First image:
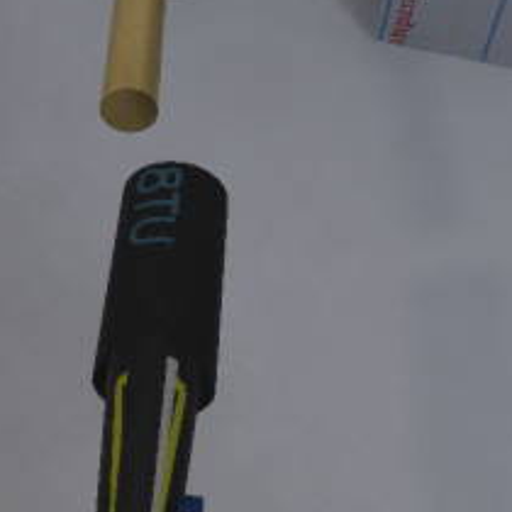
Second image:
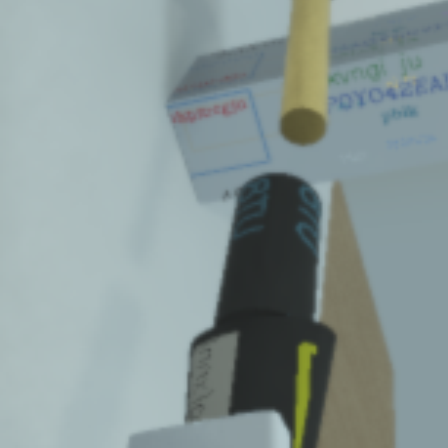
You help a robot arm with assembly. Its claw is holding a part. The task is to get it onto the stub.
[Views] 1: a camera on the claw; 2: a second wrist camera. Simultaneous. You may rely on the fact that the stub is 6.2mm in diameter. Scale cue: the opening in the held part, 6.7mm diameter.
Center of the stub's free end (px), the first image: x=128, y=110
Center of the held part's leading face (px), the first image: x=175, y=197
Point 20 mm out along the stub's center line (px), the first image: x=113, y=256
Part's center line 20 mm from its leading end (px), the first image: x=156, y=359
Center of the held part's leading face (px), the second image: x=279, y=204
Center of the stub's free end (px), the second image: x=302, y=127
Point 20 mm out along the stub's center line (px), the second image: x=295, y=236
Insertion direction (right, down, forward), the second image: [0.10, -0.66, 0.75]
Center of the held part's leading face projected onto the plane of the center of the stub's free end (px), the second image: x=282, y=164
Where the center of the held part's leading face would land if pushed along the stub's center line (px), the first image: x=178, y=143
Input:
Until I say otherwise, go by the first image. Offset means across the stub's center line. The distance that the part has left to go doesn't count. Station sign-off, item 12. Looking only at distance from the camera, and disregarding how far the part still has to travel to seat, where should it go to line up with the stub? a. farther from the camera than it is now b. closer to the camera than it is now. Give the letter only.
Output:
b
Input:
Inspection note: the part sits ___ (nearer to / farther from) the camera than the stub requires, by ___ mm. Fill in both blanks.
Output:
Farther from, 4.1 mm
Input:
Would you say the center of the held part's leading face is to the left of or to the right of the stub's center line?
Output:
Right
